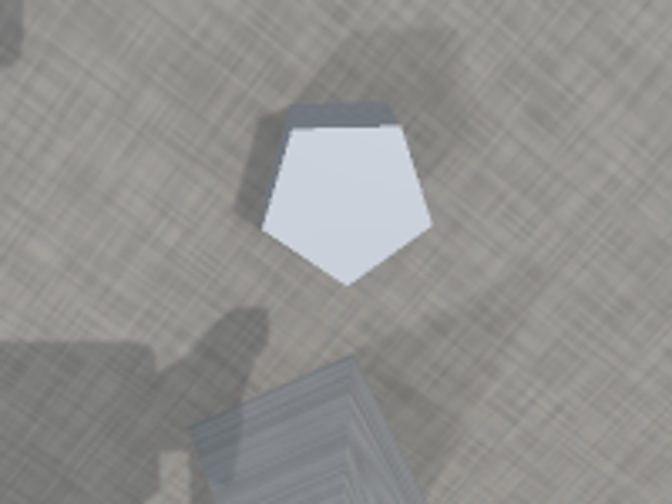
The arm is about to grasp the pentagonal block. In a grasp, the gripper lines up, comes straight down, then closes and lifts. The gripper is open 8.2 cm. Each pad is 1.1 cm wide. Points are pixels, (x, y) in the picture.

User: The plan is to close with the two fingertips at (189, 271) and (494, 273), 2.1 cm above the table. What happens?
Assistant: It slips out as the fingers close.
